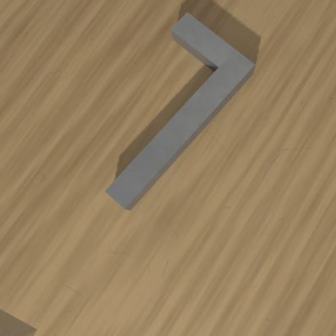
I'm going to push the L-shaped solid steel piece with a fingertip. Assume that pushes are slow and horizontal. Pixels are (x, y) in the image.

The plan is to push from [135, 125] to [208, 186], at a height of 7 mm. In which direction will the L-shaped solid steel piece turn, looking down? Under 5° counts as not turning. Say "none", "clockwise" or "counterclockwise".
counterclockwise
